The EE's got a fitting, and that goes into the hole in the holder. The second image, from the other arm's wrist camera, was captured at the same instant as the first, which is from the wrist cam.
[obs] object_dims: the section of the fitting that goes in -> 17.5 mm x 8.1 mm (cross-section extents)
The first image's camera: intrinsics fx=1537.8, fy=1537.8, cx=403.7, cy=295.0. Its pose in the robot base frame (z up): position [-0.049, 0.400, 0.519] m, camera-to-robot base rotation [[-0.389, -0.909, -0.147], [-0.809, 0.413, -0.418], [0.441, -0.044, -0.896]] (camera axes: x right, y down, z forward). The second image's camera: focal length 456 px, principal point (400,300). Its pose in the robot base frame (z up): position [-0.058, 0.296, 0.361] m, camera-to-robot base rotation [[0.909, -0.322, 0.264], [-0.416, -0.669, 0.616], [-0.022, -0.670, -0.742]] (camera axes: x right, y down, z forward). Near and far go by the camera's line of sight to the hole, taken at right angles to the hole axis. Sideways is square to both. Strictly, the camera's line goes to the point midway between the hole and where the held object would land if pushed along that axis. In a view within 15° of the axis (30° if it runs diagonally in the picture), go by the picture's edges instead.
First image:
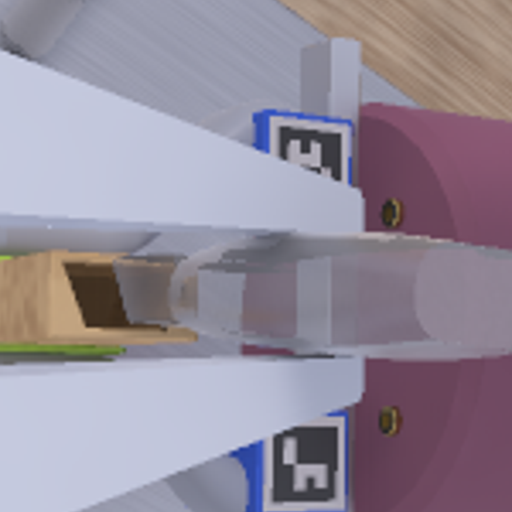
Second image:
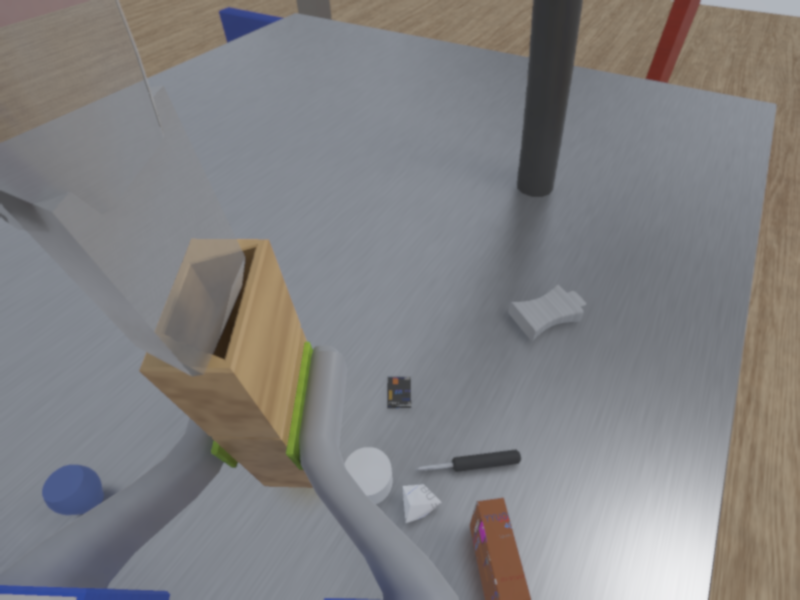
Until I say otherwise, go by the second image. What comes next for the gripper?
Swing the fitting's tail end 5° closer to the camera, pivoting on its tip. Twist it 4° counterclockwise, as seen from its tail end. Shift the fitting 2.8 mm right and 3.9 mm farther from the camera. Then slide it straight in.
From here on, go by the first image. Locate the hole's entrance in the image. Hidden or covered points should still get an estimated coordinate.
(127,297)
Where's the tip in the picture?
(161,295)
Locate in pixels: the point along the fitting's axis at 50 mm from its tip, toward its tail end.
(326,296)
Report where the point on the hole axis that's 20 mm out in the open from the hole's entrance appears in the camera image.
(191,290)
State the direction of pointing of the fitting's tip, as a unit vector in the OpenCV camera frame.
[-0.49, 0.00, 0.87]
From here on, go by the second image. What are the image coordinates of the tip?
(200,325)
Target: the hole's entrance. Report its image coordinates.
(209,297)
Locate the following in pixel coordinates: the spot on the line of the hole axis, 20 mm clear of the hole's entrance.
(133,175)
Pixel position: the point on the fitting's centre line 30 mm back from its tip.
(33,87)
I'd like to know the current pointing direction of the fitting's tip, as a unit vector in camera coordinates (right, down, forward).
[0.07, 0.62, 0.78]
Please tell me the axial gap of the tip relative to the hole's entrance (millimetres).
0.5 mm
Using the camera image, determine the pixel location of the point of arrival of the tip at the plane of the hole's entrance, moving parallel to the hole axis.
(202,327)
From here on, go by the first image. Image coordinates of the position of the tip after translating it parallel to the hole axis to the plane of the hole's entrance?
(159,295)
